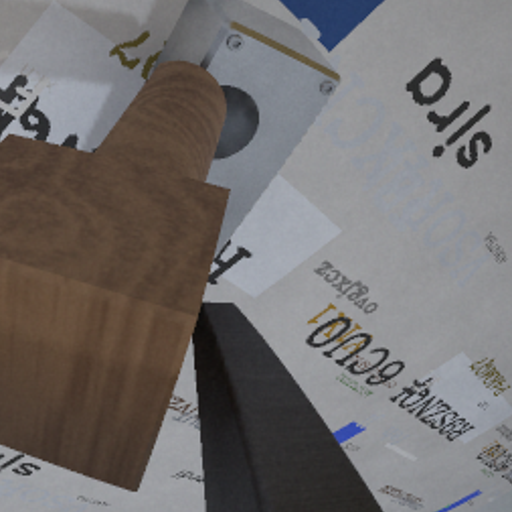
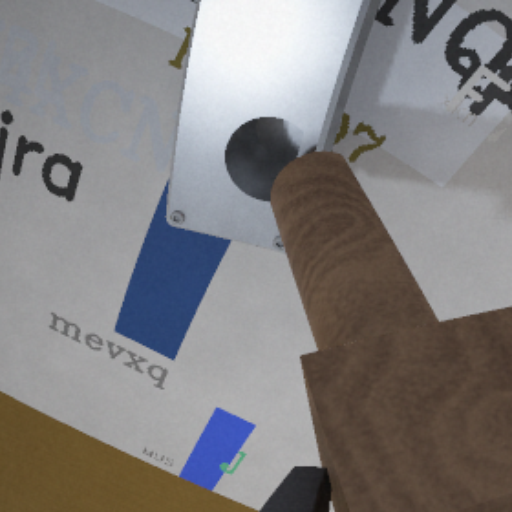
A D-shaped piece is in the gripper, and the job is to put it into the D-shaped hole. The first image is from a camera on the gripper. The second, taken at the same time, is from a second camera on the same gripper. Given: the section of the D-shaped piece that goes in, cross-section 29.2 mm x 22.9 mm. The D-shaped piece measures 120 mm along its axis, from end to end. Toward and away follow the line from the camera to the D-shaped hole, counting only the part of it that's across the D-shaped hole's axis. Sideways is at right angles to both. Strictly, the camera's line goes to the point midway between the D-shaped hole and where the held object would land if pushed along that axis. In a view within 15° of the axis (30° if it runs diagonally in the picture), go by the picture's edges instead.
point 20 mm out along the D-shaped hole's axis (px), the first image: (233, 158)
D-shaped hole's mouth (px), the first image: (217, 123)
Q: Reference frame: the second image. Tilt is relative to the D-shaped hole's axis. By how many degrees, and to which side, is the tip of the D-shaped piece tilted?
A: 23° to the left
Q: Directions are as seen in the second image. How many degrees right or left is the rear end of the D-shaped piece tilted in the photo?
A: 23° right.
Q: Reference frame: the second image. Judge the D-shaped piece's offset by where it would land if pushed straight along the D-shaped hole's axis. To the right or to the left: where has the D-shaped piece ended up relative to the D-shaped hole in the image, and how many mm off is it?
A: To the right, 18.6 mm
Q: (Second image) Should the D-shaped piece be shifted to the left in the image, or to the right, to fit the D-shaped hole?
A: It should be shifted to the left.
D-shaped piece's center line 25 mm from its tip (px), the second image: (337, 236)
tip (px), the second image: (317, 193)
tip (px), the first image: (179, 105)
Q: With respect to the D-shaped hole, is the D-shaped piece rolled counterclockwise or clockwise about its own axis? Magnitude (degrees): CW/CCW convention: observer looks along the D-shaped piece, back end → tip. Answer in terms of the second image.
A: counterclockwise, 18°
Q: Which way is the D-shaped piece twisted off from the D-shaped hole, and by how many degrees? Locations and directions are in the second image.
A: Counterclockwise, 18°
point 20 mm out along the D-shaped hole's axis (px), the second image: (250, 184)
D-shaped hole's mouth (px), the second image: (269, 160)
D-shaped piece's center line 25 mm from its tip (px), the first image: (164, 136)
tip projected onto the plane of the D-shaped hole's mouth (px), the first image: (175, 95)
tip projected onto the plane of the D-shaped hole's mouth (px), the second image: (321, 185)
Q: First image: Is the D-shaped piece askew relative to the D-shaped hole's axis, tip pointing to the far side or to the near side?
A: far side
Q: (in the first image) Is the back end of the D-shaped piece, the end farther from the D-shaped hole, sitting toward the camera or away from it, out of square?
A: Toward the camera
